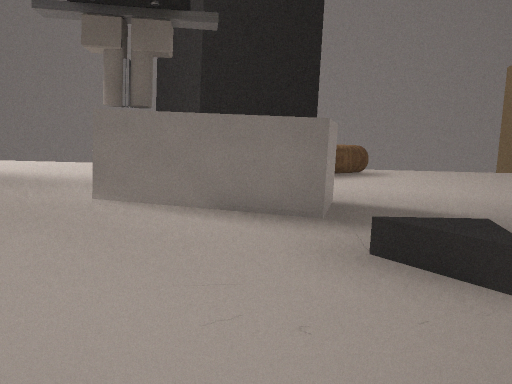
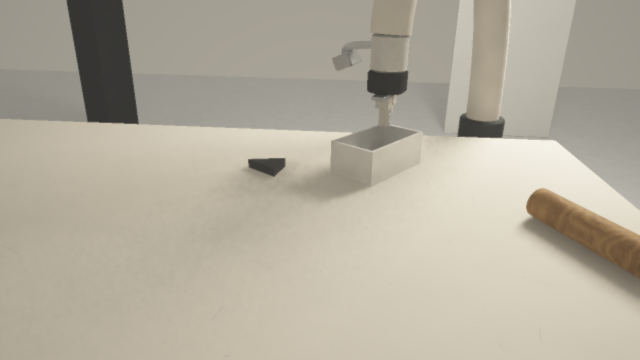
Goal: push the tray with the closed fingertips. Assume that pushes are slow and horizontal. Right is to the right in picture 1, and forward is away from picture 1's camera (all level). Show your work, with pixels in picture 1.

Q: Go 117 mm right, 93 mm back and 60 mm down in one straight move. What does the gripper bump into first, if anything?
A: Path of the gripper's tip: (127, 106) to (340, 249)
Height above the table: 56 mm to -4 mm
After 7 mm, a finger hits the tray at (133, 110).
Answer: The tray
